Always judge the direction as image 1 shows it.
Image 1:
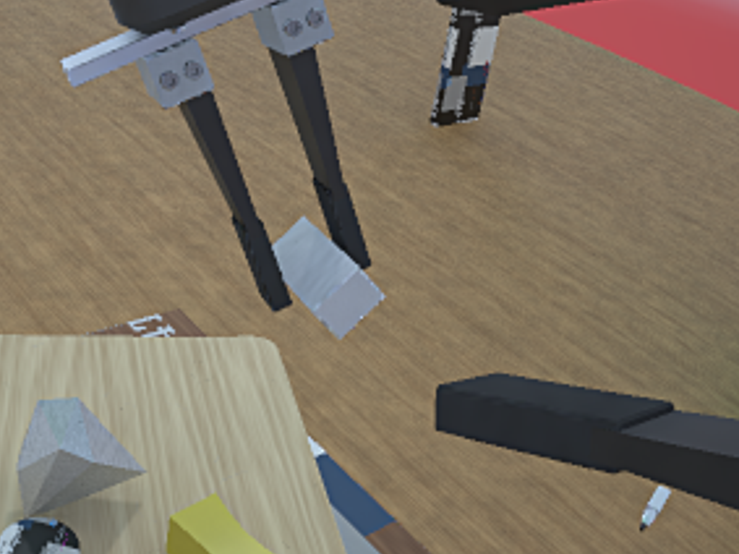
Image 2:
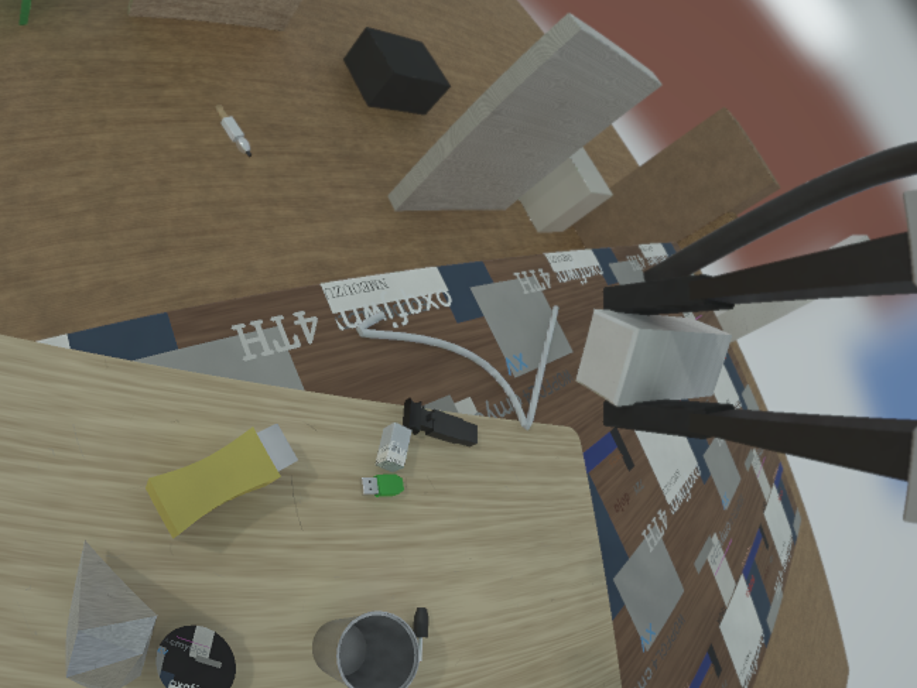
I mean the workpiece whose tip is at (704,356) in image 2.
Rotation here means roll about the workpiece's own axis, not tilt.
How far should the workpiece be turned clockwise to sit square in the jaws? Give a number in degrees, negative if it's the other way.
21
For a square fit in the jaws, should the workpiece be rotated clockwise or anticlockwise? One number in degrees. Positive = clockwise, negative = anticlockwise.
21
